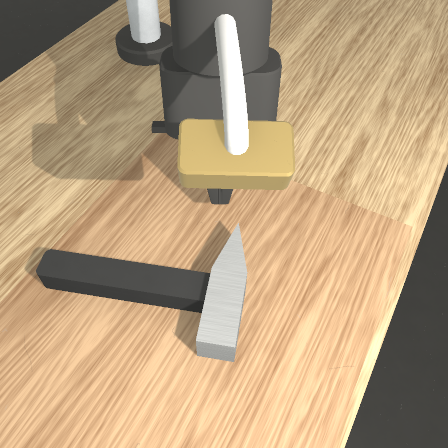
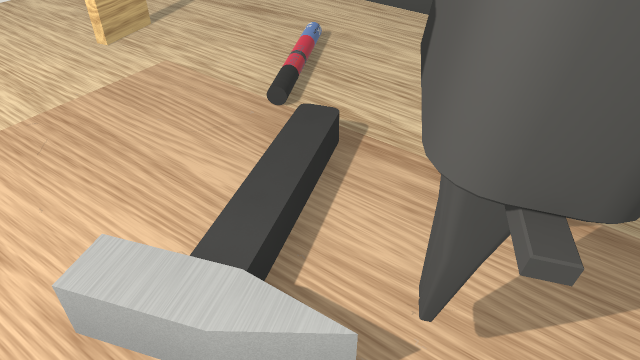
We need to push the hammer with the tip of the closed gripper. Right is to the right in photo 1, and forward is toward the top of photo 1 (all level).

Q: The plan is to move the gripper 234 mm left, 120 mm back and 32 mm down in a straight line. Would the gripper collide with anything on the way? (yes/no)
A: yes
